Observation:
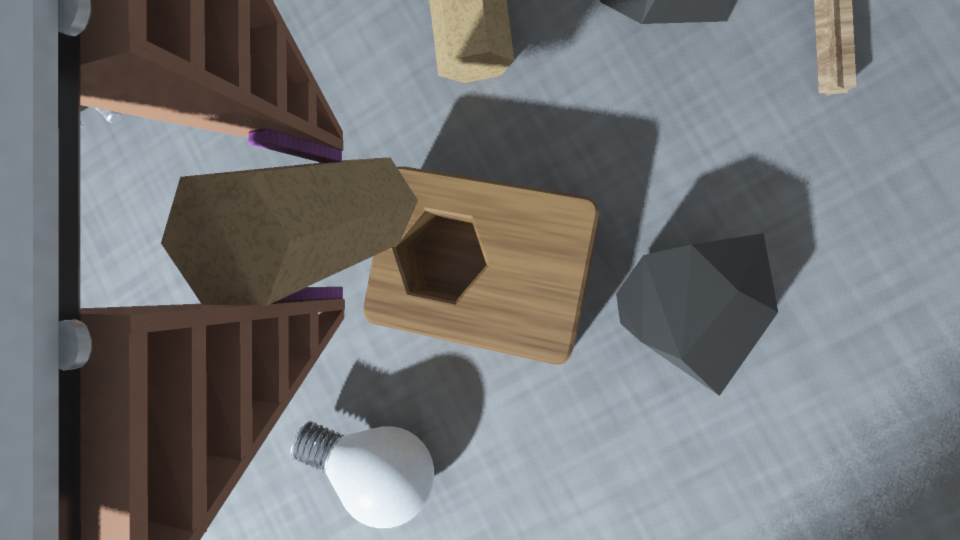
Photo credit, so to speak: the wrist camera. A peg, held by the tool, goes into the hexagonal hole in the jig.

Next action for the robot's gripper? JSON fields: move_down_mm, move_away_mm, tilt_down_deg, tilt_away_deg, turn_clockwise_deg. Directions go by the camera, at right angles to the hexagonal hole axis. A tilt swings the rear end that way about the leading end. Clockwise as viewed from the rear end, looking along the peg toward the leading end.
{"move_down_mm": 8.6, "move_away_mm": -10.4, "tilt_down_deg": -14, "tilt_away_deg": -1, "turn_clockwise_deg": 12}
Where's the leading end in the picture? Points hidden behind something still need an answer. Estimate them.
[371, 202]
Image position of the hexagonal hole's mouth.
[439, 255]
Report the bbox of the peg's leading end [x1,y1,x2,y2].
[329, 157, 415, 245]
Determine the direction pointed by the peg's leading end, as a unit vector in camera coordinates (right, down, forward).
[0.26, -0.22, 0.94]
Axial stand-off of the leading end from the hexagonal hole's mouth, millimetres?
28 mm
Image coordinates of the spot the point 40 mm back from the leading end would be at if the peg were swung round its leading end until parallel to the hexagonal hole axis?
[276, 170]
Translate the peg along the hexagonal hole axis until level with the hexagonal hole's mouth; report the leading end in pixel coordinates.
[410, 215]
